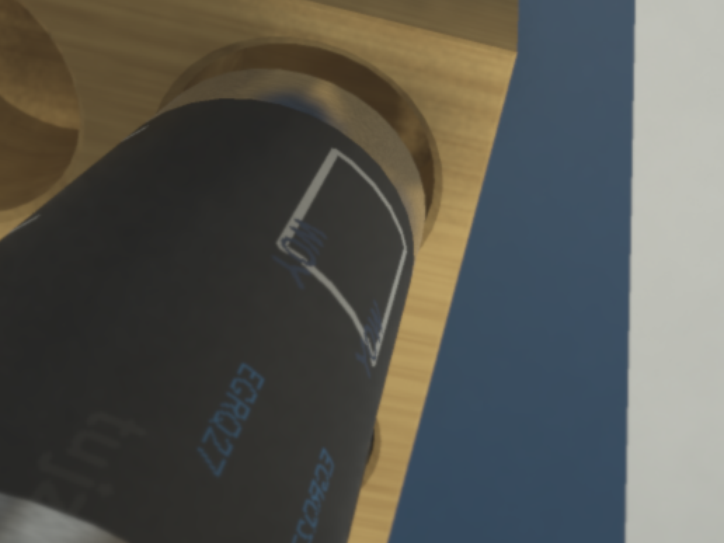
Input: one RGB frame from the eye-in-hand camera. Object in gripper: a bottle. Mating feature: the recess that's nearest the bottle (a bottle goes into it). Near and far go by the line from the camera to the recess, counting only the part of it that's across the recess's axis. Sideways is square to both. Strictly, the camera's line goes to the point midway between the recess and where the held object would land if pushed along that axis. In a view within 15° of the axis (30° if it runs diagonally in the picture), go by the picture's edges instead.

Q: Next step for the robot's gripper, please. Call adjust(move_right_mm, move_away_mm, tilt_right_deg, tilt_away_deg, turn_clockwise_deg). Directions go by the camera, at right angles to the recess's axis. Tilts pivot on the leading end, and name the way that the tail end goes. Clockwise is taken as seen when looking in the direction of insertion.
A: adjust(-0.4, 0.3, 0, 0, 0)
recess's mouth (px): [297, 176]
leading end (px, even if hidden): [286, 198]
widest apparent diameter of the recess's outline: 280 px
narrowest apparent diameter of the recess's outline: 235 px
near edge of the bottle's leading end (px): [348, 97]
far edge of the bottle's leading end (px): [230, 288]
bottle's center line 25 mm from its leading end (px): [241, 269]
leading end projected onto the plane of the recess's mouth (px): [299, 176]
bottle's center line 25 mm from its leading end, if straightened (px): [242, 269]
